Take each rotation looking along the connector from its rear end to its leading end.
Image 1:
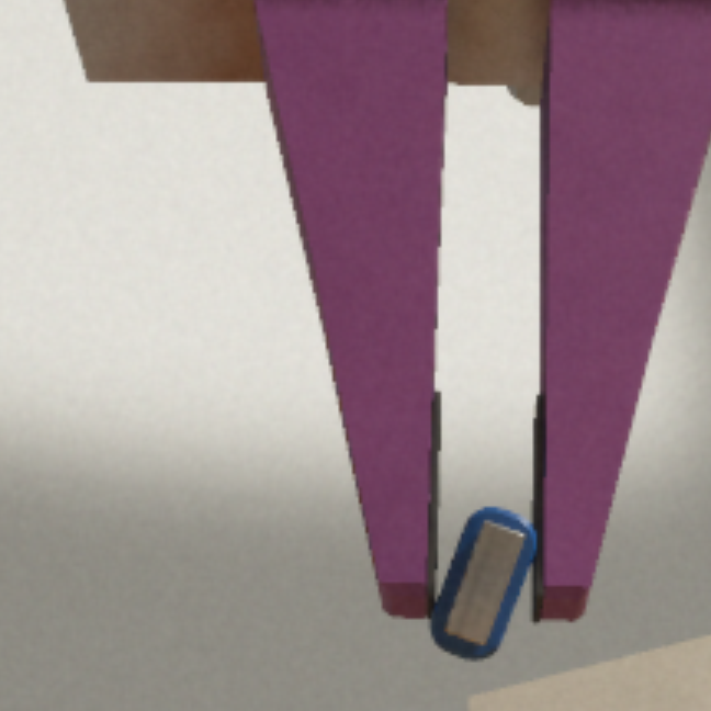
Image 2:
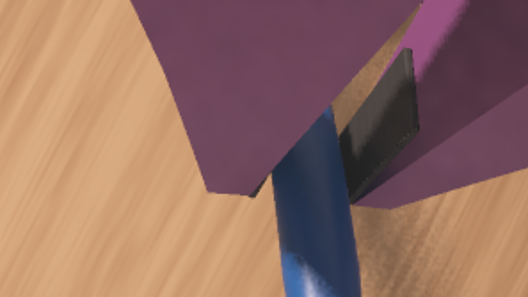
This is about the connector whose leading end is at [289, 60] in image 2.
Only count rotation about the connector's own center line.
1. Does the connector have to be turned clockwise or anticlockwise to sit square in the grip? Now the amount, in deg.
clockwise, 19°

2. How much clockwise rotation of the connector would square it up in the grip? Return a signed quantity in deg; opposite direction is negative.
19
